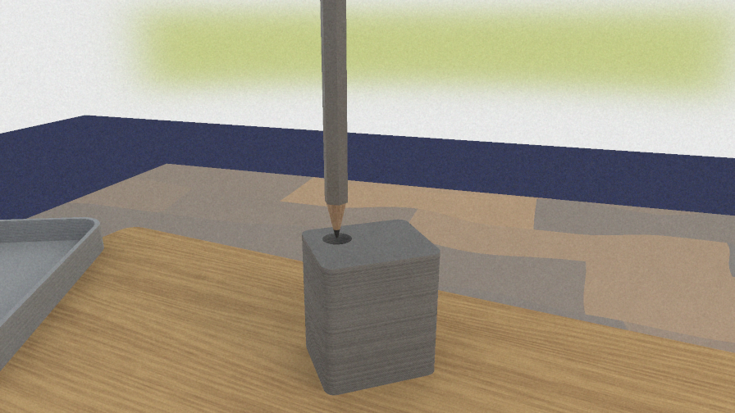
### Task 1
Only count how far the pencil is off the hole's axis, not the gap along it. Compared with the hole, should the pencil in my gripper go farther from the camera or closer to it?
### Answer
It should go farther from the camera.
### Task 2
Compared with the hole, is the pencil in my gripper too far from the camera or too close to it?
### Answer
It's too close to the camera.
